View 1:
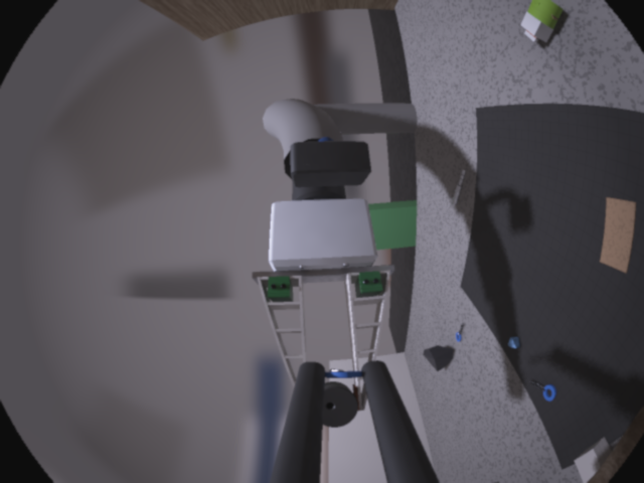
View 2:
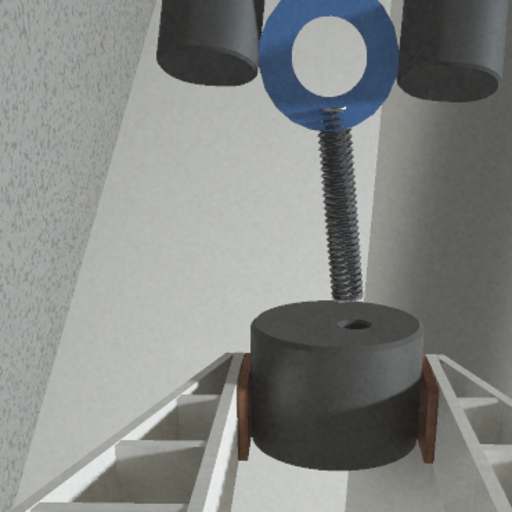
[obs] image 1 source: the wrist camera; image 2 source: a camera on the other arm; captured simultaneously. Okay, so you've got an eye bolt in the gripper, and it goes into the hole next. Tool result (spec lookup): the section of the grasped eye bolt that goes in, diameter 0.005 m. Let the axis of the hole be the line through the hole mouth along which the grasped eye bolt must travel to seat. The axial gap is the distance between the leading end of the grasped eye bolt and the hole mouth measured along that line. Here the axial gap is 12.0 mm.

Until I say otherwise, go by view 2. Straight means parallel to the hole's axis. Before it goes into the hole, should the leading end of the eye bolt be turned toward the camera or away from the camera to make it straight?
toward

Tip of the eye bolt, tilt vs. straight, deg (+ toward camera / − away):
-5°

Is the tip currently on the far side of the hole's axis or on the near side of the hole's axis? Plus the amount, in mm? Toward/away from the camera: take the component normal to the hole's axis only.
near side, 26.9 mm

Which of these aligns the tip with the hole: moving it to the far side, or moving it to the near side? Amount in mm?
far side, 26.9 mm
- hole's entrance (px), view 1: (330, 406)
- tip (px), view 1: (332, 372)
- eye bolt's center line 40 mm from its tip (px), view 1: (346, 375)
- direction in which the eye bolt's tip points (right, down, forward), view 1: [-0.16, 0.50, 0.85]
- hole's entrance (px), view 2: (354, 324)
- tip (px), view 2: (347, 297)
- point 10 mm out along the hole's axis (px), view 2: (356, 271)
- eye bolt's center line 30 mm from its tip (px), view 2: (331, 87)
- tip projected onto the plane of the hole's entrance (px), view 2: (345, 373)
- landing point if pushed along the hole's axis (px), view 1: (331, 370)
